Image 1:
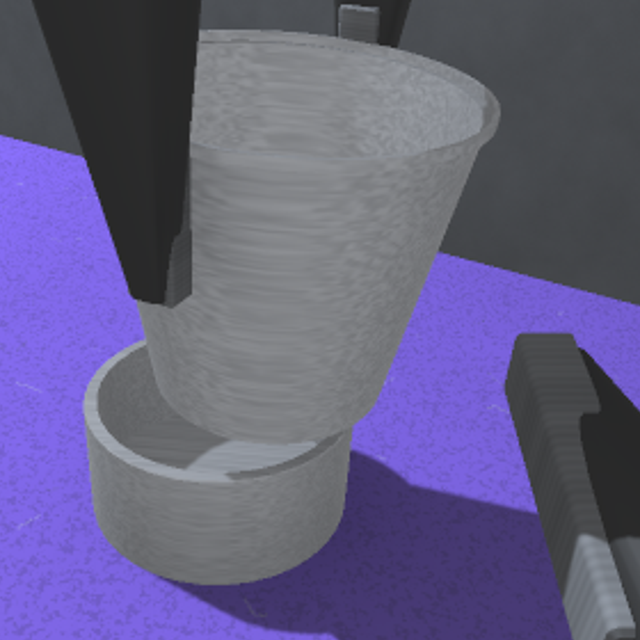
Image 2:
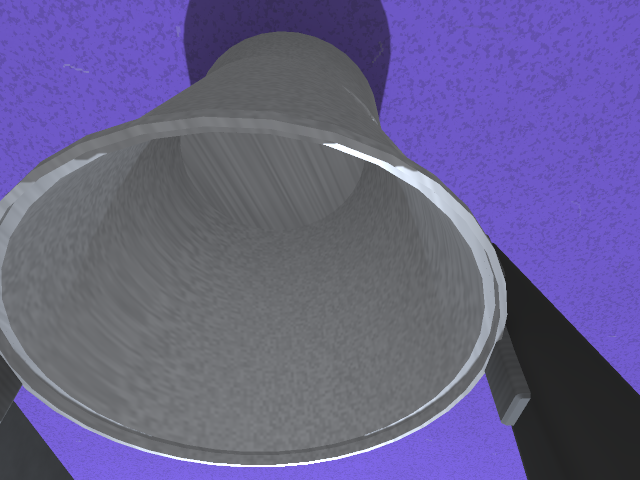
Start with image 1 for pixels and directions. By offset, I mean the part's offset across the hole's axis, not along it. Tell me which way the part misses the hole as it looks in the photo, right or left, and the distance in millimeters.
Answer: Right, 11 millimeters

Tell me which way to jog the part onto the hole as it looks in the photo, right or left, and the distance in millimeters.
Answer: Left, 11 millimeters

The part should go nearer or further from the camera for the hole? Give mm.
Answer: Further, 5 mm.

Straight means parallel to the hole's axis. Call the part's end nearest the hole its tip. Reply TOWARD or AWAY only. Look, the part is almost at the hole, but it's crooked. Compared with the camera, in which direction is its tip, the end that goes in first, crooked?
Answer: AWAY
